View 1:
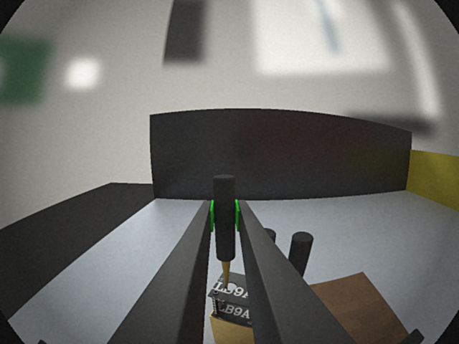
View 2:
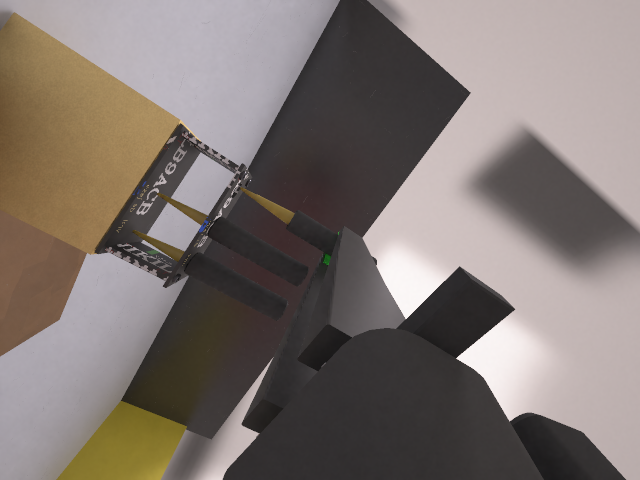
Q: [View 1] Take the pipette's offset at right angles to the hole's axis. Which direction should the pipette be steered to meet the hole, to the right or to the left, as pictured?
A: It should be steered to the right.

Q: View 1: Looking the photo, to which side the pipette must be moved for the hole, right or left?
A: Right
